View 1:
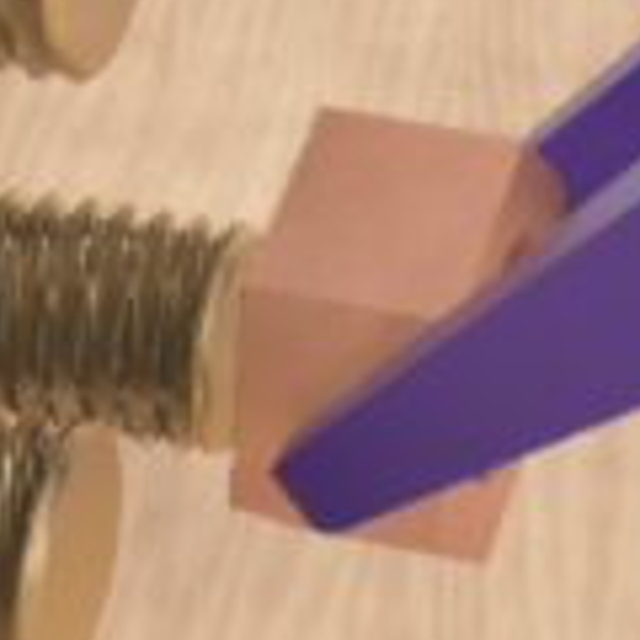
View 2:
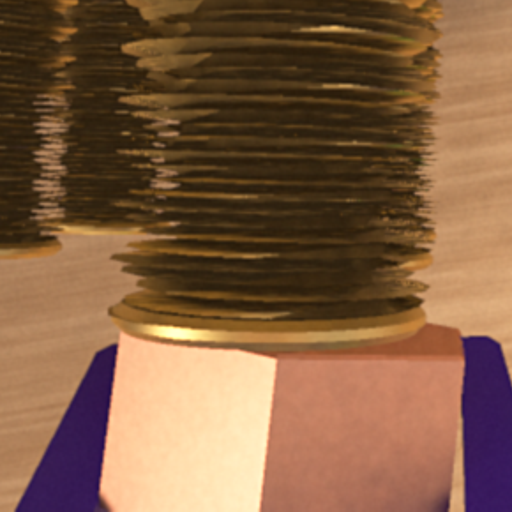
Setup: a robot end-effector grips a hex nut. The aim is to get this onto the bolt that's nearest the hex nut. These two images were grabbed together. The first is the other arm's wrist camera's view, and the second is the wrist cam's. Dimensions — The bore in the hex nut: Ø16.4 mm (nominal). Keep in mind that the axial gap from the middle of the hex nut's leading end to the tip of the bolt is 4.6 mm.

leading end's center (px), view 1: [303, 320]
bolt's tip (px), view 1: [242, 342]
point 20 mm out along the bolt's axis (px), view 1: [539, 388]
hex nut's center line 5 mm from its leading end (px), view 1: [377, 334]
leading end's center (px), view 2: [306, 324]
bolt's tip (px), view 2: [343, 264]
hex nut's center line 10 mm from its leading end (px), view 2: [292, 449]
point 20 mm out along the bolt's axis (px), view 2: [334, 507]
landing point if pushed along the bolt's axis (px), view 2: [308, 267]
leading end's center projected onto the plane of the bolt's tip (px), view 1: [234, 309]

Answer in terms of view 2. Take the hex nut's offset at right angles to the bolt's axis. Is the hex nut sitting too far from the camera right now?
No

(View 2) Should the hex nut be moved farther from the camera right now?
Yes

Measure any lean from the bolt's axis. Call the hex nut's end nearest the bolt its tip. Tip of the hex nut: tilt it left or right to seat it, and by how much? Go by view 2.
Left by 4°

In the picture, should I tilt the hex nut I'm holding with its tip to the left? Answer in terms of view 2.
Yes

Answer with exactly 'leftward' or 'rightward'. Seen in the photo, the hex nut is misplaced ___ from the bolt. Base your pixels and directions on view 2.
leftward

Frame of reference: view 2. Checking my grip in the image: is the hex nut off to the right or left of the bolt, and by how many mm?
Left, 2.9 mm

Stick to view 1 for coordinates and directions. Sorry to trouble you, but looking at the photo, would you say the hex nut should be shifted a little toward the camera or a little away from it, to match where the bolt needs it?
away

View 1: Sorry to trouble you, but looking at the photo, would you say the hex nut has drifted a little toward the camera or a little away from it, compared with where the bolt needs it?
toward

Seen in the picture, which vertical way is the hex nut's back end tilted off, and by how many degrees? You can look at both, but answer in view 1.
Down, 2°

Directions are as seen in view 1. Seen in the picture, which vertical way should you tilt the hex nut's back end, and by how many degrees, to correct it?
Up, 2°
